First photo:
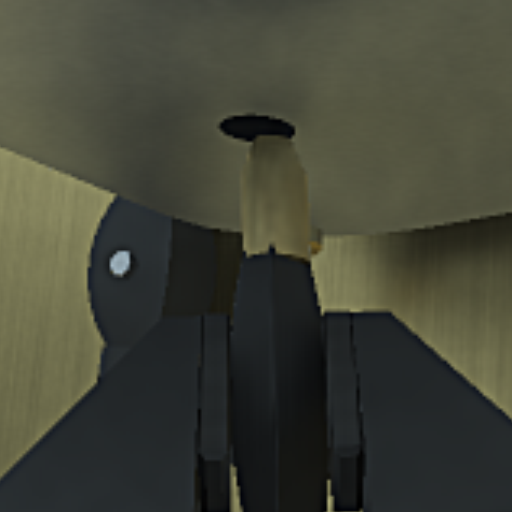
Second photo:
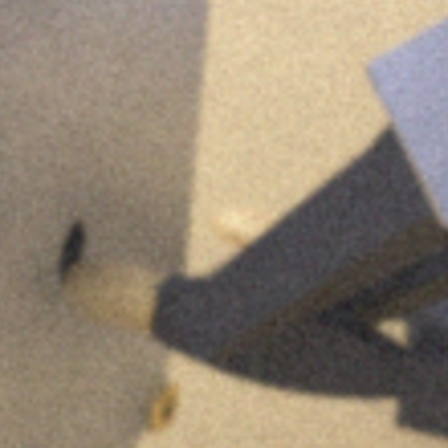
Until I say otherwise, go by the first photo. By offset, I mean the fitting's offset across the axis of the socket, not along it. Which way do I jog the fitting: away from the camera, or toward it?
toward
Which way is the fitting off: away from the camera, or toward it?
away
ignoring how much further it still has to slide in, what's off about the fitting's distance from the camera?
it's too far
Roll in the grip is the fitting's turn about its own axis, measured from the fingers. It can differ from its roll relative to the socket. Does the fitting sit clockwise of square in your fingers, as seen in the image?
No
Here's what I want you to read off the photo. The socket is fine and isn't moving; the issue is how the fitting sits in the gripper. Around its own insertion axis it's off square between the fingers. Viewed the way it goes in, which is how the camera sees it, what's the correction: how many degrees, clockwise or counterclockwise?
30 degrees clockwise
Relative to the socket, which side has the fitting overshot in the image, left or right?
Right
